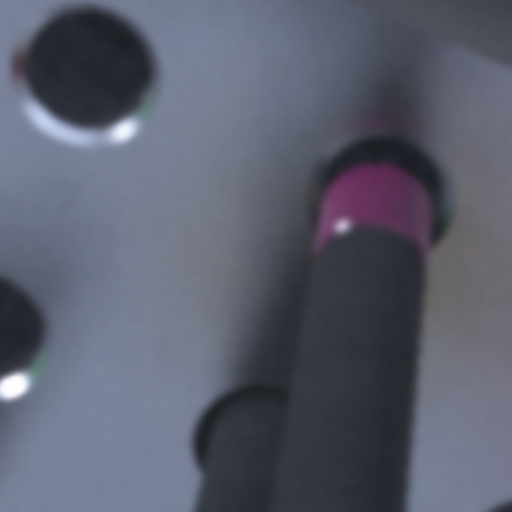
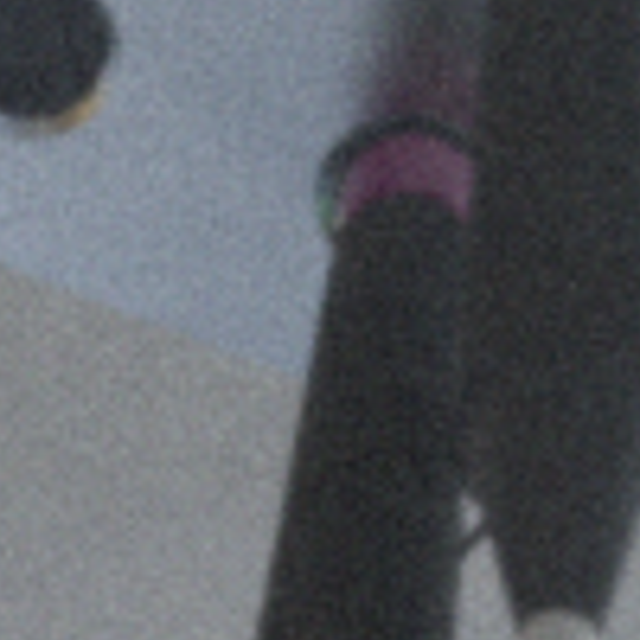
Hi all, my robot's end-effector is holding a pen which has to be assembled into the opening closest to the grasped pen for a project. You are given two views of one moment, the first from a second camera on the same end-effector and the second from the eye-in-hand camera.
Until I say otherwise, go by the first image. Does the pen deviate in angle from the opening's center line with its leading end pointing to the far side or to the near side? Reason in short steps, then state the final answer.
If it were straight, the pen would be seen about 23° from end-on
It's seen about 29° from end-on
Its rear end leans 29 - 23 = 6° to the far side, so its leading end points to the near side
Answer: near side
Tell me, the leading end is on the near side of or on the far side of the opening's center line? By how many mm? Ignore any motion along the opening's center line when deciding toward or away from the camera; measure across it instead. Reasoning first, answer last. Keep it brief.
The first image: leading end at (378, 207), opening at (381, 198)
The second image: leading end at (414, 196), opening at (411, 200)
Let g be the gap along the axis, d the offset away from the first image's camera, and s the offset to the right in the first image
s ≈ -0.2 mm
In the first image it looks 0.7 mm out along the axis: 0.39 g + 0.92 d = 0.7
In the second image it looks -0.3 mm out along the axis: 0.45 g - 0.89 d + 0.02 s = -0.3
Solving: g = 0.5 mm, d = 0.6 mm
Answer: far side, 0.6 mm
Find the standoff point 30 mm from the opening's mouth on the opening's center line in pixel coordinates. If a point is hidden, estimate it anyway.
(359, 365)
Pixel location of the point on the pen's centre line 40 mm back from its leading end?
(341, 493)
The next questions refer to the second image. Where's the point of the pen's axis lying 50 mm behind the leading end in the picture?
(363, 585)
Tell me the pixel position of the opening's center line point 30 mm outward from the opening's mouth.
(379, 452)
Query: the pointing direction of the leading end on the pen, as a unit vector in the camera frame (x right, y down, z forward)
[0.05, -0.26, 0.97]
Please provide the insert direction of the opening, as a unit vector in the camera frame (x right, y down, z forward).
[0.06, -0.35, 0.94]
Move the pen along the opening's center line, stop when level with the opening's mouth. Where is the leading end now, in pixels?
(415, 193)
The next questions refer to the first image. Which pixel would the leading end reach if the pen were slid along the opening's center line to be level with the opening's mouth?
(378, 204)
